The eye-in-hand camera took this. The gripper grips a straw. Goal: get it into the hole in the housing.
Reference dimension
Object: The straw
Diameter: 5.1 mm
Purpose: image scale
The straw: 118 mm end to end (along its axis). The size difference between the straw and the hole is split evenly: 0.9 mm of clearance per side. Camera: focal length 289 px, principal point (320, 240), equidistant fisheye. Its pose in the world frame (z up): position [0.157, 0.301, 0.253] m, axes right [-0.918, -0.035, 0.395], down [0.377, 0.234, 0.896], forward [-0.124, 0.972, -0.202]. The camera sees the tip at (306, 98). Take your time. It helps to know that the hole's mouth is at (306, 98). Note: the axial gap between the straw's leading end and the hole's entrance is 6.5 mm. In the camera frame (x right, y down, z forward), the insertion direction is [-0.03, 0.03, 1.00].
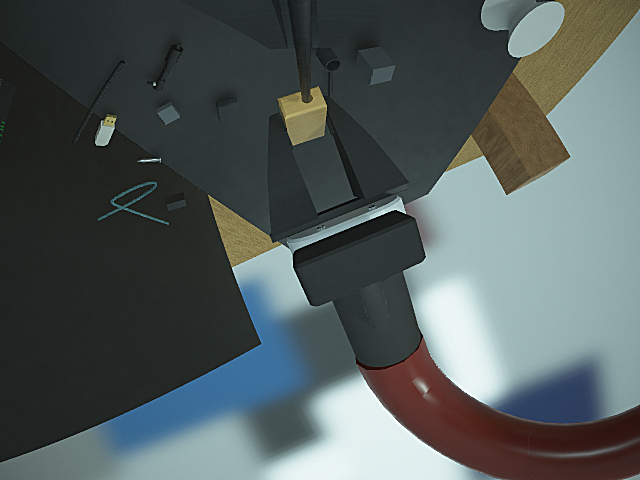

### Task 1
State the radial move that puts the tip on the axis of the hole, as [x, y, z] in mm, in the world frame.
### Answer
[-1.7, -0.7, -3.1]

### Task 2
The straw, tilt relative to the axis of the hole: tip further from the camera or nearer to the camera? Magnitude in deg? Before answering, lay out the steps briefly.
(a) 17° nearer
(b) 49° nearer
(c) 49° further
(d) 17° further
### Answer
If it were straight, the straw would be seen about 30° from end-on
It's seen about 13° from end-on
Its back end leans 30 - 13 = 17° nearer to the camera, so its tip points further from the camera
So: d

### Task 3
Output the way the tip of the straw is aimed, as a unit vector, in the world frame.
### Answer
[-0.19, 0.88, -0.44]

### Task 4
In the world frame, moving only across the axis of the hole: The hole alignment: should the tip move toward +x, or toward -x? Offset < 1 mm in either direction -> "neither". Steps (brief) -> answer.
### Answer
Move to the right ≈ 0.5 mm, along [-0.94, -0.02, 0.35]
Move further from the camera ≈ 3.5 mm, along [-0.34, -0.21, -0.92]
x: 0.5 × -0.94 + 3.5 × -0.34 = -1.7 mm
So: -x

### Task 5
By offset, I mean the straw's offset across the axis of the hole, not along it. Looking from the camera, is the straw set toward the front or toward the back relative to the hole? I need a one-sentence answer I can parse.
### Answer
It is set toward the front.

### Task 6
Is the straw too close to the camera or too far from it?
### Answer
Too close

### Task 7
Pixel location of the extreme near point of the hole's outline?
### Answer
(307, 103)

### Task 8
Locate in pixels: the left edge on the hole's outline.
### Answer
(301, 98)

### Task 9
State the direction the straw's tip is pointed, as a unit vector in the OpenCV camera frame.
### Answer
[-0.03, -0.26, 0.96]

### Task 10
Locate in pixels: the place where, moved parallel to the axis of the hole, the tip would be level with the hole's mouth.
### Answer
(306, 103)

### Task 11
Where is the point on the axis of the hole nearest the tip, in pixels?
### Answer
(306, 92)
